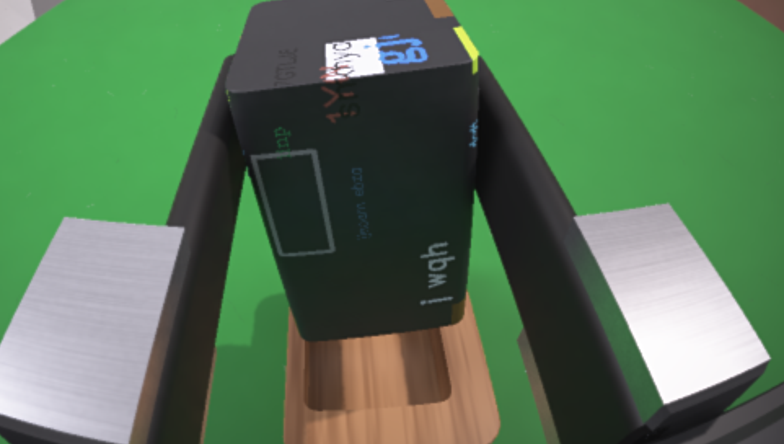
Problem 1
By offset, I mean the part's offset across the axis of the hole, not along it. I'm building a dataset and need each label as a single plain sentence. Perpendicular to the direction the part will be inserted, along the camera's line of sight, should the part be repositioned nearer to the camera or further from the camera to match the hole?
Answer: It should be repositioned nearer to the camera.

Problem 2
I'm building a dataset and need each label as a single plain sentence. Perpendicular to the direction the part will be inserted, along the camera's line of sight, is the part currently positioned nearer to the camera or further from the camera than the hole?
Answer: It is positioned further from the camera.

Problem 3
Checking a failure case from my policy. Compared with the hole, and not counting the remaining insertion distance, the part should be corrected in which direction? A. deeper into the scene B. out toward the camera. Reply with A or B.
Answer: B

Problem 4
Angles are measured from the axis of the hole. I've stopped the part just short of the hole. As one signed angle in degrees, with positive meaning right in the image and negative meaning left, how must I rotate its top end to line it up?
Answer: 5°

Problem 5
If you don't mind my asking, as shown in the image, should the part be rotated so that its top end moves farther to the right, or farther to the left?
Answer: Its top end should move 5° farther to the right.

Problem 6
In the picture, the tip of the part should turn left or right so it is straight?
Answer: left
